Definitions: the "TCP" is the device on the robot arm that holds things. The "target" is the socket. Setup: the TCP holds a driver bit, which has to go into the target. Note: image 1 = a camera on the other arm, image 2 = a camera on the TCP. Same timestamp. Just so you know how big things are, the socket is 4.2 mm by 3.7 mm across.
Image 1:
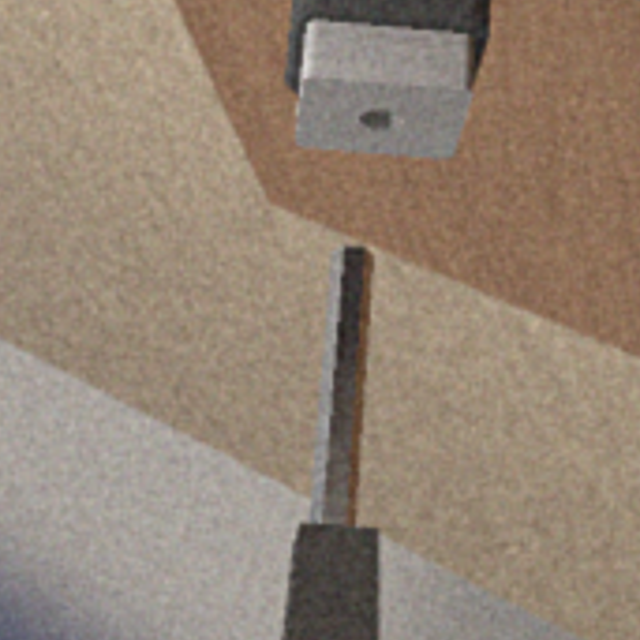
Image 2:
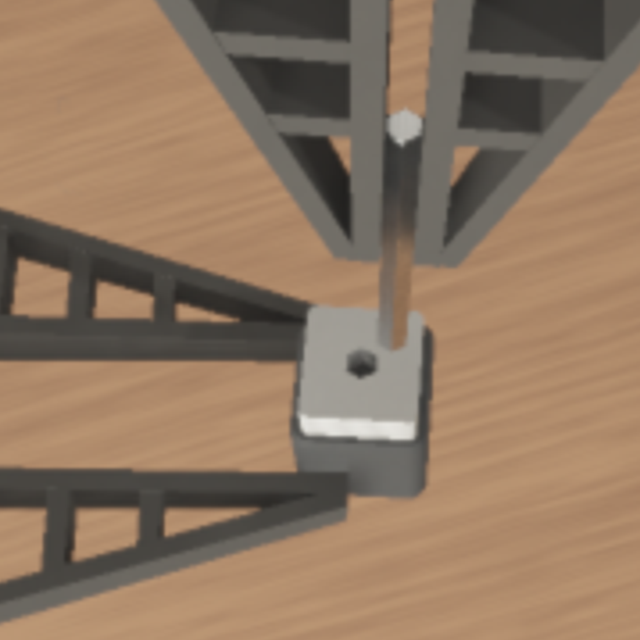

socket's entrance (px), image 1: (380, 119)
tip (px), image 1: (353, 250)
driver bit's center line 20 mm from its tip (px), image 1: (335, 486)
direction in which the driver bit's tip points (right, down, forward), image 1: [0.05, -0.87, 0.49]
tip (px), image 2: (392, 338)
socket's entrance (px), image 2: (361, 363)
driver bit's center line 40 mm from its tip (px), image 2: (403, 152)
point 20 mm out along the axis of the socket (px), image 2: (356, 287)
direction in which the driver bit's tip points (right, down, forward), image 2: [-0.05, 0.45, 0.89]
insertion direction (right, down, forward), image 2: [-0.02, 0.46, 0.89]
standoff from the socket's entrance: 11 mm
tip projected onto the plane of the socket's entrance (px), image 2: (392, 376)
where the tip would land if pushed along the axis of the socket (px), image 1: (360, 137)

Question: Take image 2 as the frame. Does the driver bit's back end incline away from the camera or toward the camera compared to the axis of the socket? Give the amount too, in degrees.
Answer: toward, 1°

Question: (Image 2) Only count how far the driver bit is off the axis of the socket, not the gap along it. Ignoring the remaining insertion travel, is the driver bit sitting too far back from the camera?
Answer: No.

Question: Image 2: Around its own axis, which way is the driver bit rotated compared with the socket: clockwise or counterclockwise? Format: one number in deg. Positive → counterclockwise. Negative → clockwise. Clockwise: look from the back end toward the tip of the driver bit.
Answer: 0

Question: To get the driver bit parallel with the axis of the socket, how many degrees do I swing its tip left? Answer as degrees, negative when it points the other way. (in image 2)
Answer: -2

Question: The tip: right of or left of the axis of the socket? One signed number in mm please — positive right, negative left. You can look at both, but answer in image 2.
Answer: 4

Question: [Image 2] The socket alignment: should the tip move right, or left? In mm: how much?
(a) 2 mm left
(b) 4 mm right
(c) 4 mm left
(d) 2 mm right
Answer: c

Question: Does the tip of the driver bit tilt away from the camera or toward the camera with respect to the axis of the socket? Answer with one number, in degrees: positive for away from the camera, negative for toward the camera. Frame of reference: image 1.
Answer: -2

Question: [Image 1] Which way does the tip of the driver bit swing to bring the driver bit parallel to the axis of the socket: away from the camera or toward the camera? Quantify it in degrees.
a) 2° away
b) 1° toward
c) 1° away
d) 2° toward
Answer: a
